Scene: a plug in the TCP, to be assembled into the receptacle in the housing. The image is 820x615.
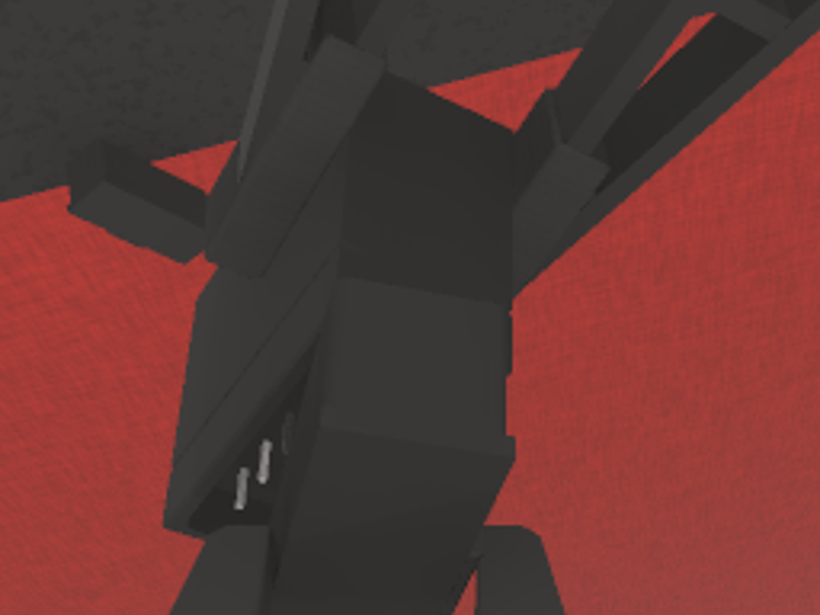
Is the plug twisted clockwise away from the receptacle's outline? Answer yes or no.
No
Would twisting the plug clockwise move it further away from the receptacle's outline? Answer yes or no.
No
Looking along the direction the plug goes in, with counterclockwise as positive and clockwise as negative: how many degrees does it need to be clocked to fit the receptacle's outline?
-16°
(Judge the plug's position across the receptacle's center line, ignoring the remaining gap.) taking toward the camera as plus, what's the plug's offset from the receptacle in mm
+15 mm
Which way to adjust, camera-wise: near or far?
Far.
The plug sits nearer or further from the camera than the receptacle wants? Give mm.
Nearer, 15 mm.
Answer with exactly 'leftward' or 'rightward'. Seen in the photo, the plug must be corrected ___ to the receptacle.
leftward
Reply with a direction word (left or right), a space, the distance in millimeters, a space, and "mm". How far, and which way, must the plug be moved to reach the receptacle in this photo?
left 5 mm
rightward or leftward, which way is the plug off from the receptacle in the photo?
rightward
